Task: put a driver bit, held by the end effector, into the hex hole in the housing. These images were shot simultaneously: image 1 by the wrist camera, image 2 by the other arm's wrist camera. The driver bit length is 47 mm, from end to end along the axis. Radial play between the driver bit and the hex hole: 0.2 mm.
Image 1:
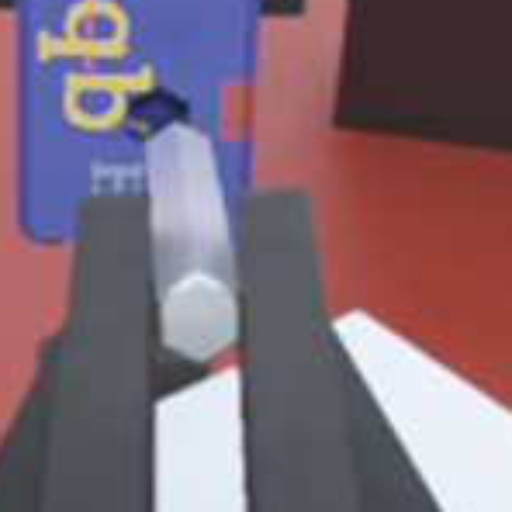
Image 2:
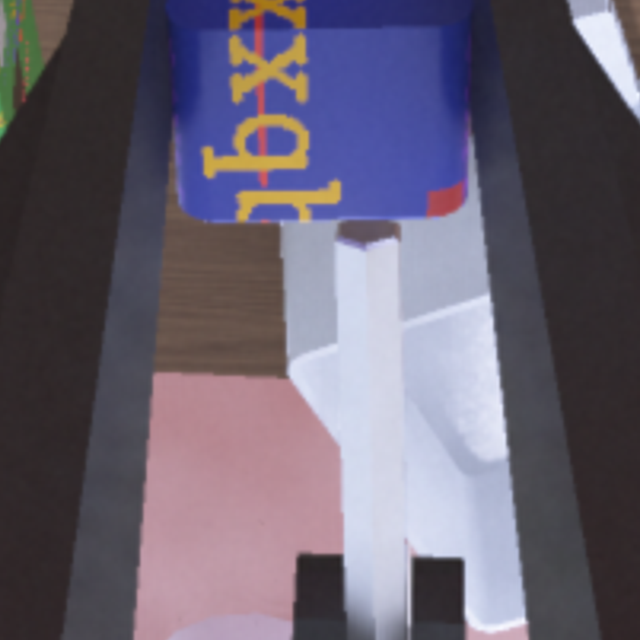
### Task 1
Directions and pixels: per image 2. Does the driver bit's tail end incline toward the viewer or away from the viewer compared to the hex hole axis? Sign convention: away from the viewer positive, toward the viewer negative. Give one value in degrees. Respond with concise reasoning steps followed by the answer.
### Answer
Tip at x=367, y=229
30 mm back along its center line: x=376, y=586
If it were straight, that would be at x=369, y=519
The difference has a component of 75.1 px toward the viewer
At about 10.49 px/mm, that's 75.1 / 10.49 = 7.2 mm
Its tail end leans asin(7.2 / 30) = 14° that way, so its tip points away from the viewer
Final answer: -14
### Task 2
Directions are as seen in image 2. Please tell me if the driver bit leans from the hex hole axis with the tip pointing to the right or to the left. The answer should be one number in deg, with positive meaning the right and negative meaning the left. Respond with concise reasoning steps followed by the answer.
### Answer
Tip at x=367, y=229
30 mm back along its center line: x=376, y=586
If it were straight, that would be at x=369, y=519
The difference has a component of 6.7 px to the right
At about 13.03 px/mm, that's 6.7 / 13.03 = 0.5 mm
Its tail end leans asin(0.5 / 30) = 1° that way, so its tip points to the left
Final answer: -1
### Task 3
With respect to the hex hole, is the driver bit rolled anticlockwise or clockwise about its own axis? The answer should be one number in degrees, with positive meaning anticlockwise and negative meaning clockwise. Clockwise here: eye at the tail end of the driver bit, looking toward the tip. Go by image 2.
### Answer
5
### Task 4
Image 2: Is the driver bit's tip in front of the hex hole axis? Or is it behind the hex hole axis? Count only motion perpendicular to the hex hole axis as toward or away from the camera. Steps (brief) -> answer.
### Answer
Image 2: tip at x=367, y=229, hex hole at x=345, y=79
Image 1: tip at x=177, y=157, hex hole at x=157, y=119
Let g be the gap along the axis, d the offset away from image 2's camera, and s the offset to the right in image 2
s ≈ 1.5 mm
In image 2 it looks 10.6 mm out along the axis: 0.79 g - 0.62 d = 10.6
In image 1 it looks 2.7 mm out along the axis: 0.4 g + 0.92 d = 2.7
Solving: g = 11.7 mm, d = -2.2 mm
Final answer: In front
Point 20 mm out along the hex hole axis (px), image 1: x=156, y=234
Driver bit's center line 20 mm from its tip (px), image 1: x=185, y=215
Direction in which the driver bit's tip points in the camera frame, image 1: [0.00, -0.19, 0.98]
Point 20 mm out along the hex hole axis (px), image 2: x=347, y=293
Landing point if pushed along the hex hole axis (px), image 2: x=367, y=98
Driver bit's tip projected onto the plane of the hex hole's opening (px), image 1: x=176, y=93
